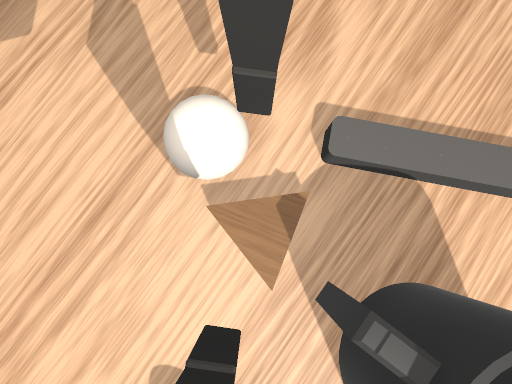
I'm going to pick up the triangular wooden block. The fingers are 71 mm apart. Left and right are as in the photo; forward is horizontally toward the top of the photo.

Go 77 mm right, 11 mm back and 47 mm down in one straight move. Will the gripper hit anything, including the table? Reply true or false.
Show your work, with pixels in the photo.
Path of the gripper's tip: (239, 215) to (403, 243)
Height above the table: 86 mm to 39 mm
After 45 mm, a finger hits the mug at (354, 342).
Answer: true
